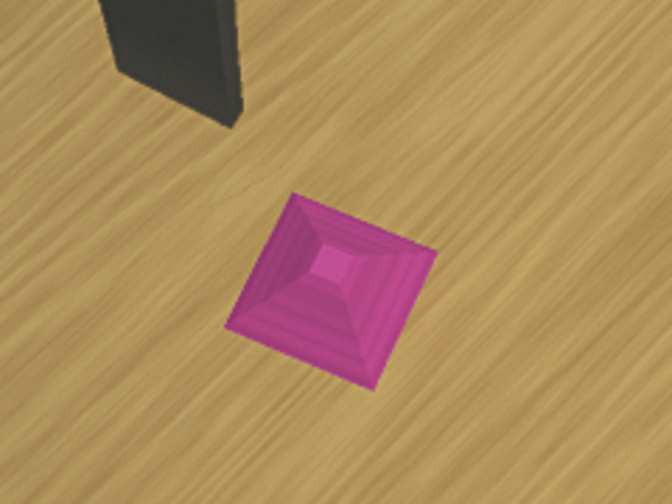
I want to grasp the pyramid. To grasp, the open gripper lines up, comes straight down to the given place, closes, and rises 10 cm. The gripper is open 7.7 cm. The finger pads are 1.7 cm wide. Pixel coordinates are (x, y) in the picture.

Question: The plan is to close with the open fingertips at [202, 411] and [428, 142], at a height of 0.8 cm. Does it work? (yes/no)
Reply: no
